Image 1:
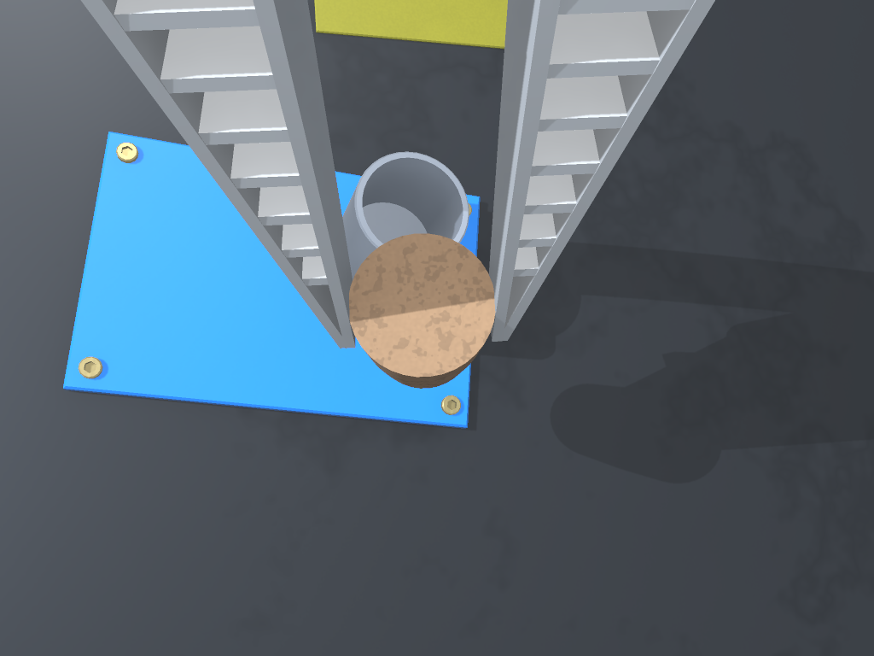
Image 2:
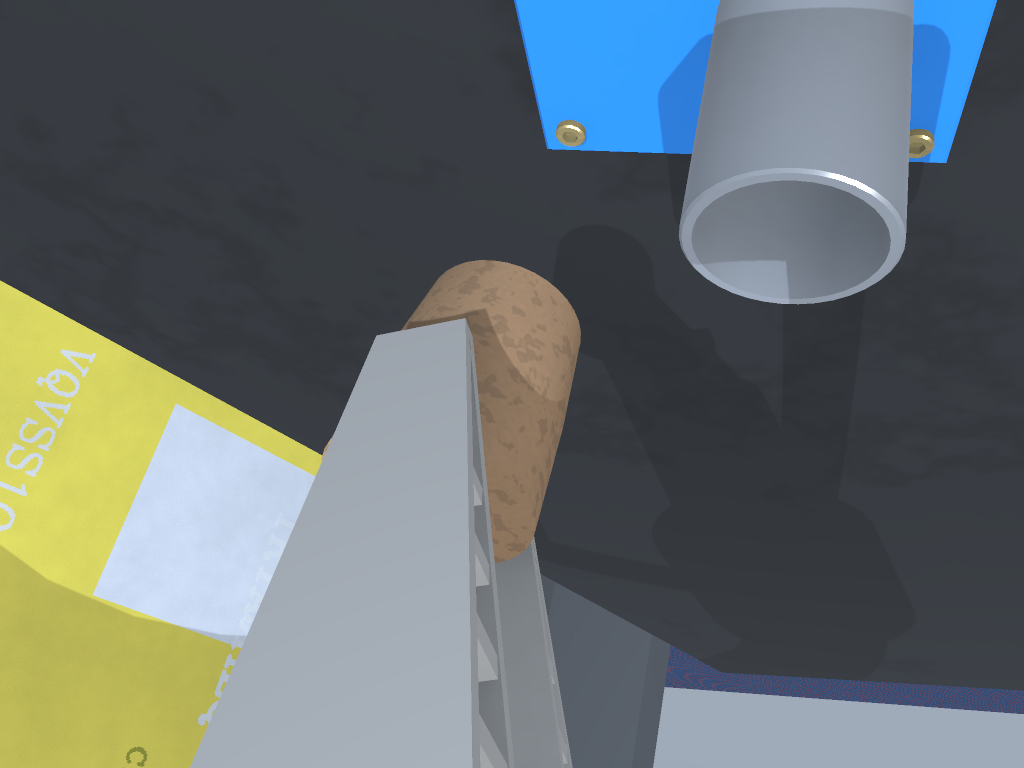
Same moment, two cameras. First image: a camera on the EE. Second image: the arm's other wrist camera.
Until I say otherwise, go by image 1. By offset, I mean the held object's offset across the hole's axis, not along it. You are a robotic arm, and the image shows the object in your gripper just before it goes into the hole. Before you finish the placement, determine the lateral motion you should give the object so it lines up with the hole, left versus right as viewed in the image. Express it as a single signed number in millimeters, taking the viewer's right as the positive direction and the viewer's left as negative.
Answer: +1.4 mm
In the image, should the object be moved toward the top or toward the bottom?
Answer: Top
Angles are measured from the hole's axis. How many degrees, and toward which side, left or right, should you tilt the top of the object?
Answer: 15 degrees, right
